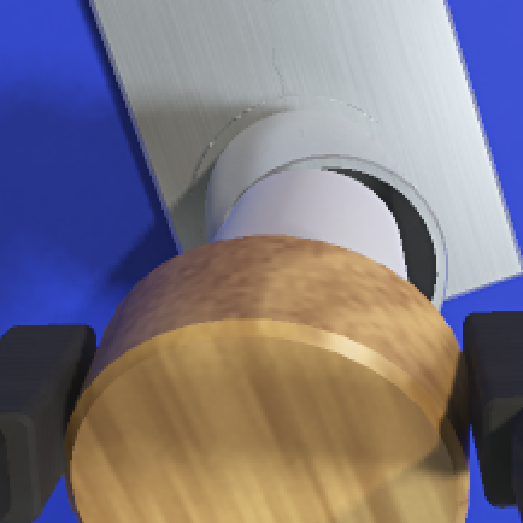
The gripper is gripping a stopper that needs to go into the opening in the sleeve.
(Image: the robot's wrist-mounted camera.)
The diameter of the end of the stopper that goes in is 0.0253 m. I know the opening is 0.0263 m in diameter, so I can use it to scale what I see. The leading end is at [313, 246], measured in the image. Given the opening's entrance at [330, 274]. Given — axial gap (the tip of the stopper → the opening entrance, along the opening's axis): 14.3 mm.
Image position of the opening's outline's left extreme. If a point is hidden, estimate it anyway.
[221, 278]

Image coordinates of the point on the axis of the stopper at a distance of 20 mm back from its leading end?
[292, 351]

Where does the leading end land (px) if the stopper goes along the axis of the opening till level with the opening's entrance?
[303, 219]

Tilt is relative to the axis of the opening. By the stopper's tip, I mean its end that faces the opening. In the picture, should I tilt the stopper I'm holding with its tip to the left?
Yes

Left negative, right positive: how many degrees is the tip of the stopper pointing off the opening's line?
11°

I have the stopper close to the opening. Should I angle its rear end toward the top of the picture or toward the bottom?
Top

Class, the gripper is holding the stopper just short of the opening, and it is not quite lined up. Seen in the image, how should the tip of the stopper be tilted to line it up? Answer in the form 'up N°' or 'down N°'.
down 18°

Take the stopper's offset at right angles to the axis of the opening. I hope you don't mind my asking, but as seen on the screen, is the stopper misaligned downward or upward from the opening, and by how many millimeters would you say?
Upward, 6.9 mm

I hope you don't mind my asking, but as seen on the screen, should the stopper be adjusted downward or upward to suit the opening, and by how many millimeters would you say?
Downward, 6.9 mm

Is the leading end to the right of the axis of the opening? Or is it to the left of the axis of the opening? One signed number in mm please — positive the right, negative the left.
-3.2

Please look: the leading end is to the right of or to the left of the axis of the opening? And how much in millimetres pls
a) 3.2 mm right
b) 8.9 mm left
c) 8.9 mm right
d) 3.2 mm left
d
